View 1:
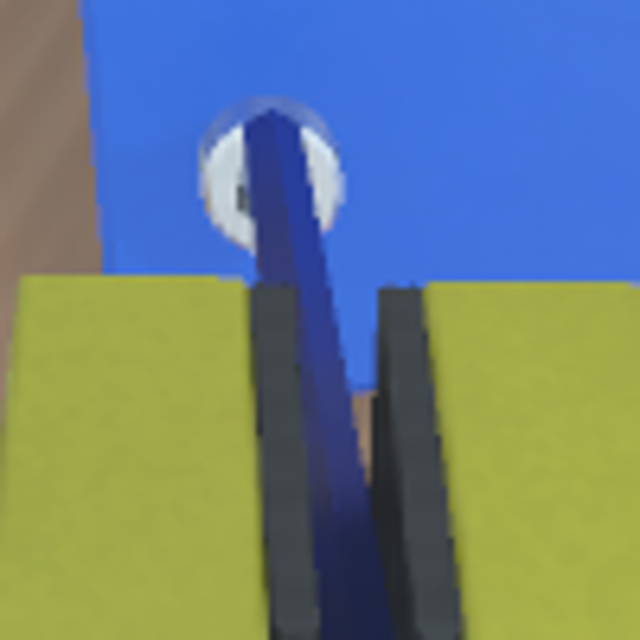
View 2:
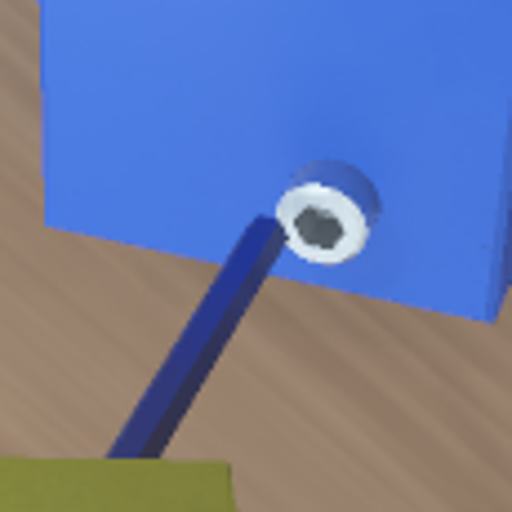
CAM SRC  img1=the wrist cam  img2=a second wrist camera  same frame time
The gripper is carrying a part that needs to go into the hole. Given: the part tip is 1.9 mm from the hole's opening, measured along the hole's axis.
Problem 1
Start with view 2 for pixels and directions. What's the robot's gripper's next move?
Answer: Twist the part 3° counterclockwise, as seen from its rear end. Shift the part 3.2 mm right and 1.1 mm closer to the camera. Then push it straight in.
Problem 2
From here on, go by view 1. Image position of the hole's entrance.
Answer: (272, 190)
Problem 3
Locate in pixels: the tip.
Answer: (271, 139)
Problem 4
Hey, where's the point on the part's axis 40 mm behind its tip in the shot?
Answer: (325, 491)
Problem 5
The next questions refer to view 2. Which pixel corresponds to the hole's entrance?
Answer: (319, 228)
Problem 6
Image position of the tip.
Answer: (268, 231)
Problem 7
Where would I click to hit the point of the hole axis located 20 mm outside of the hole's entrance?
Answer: (234, 386)
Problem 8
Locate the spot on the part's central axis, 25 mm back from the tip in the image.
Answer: (146, 433)
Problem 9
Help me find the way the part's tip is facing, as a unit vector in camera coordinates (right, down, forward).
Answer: [0.43, -0.55, 0.72]
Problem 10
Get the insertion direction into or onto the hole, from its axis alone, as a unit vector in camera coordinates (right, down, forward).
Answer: [0.40, -0.56, 0.73]
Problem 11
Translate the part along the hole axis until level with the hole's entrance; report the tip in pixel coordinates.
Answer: (276, 217)
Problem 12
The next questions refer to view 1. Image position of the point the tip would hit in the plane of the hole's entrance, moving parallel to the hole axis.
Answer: (269, 126)
